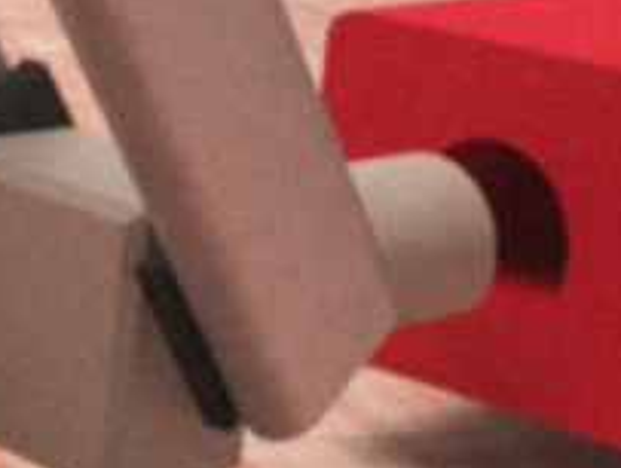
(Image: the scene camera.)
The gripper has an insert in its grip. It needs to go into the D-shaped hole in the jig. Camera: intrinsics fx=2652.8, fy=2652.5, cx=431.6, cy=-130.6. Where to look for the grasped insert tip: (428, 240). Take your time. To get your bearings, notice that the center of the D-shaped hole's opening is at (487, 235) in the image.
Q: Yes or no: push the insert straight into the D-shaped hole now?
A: No. Tilt the insert's tail end 2 degrees nearer to the camera, pivoting on its tip. Then push it straight in.
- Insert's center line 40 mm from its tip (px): (37, 316)
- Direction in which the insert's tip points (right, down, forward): [0.63, -0.01, 0.78]
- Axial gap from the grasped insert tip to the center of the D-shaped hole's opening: 7.1 mm
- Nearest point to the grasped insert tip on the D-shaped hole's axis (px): (433, 247)
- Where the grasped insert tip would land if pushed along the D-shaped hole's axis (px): (481, 228)
